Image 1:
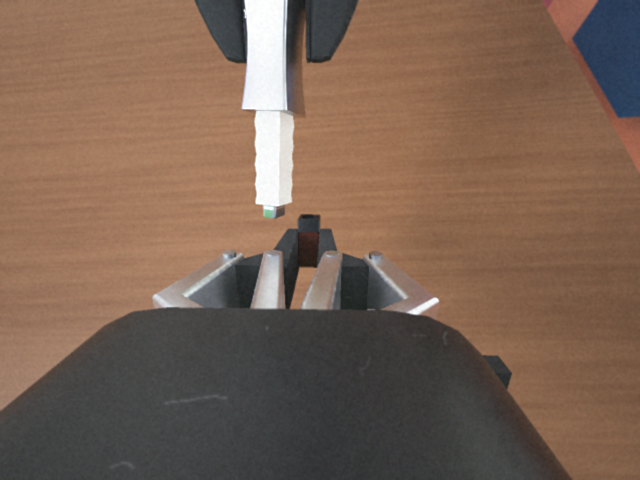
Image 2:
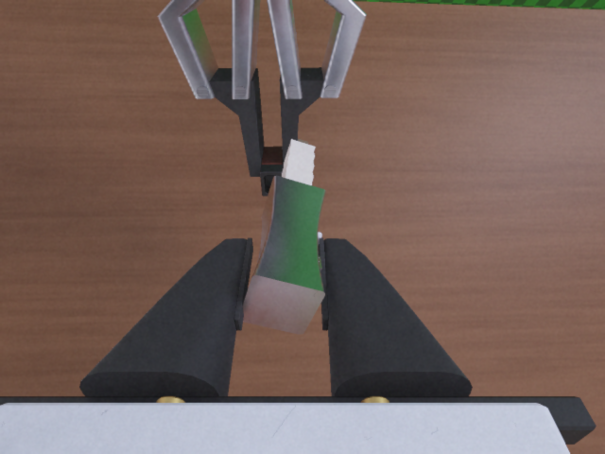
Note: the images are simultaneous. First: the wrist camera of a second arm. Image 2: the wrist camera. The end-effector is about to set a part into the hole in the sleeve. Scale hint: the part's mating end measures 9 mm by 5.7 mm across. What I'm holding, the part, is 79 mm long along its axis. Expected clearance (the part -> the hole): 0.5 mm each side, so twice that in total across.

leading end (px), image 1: (274, 215)
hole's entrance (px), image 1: (309, 216)
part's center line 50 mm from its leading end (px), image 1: (275, 76)
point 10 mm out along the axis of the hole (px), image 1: (309, 195)
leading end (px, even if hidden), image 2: (299, 149)
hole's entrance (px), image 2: (271, 184)
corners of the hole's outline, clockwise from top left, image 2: (263, 175), (278, 175), (279, 193), (265, 193)
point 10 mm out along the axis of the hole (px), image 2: (270, 198)
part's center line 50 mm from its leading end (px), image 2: (289, 228)
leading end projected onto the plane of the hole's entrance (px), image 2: (299, 144)
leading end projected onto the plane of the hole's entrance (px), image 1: (274, 224)
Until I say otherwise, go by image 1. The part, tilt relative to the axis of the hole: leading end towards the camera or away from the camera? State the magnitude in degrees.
away, 2°
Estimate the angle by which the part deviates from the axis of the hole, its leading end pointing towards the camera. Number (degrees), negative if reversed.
-2
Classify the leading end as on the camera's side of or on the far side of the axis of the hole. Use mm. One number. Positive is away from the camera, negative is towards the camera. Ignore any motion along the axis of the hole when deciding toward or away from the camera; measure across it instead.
-18.6
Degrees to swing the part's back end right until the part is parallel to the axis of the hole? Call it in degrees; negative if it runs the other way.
-3
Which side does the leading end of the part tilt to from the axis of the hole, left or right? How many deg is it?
left, 3°
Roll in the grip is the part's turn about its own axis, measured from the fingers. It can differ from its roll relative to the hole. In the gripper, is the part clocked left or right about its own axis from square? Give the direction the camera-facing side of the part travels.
left
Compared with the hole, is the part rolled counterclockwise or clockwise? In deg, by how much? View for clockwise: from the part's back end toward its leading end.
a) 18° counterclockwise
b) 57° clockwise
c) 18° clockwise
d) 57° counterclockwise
c
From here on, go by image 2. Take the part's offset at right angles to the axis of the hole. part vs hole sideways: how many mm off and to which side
11.0 mm, right
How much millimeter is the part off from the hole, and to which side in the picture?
11.0 mm to the right
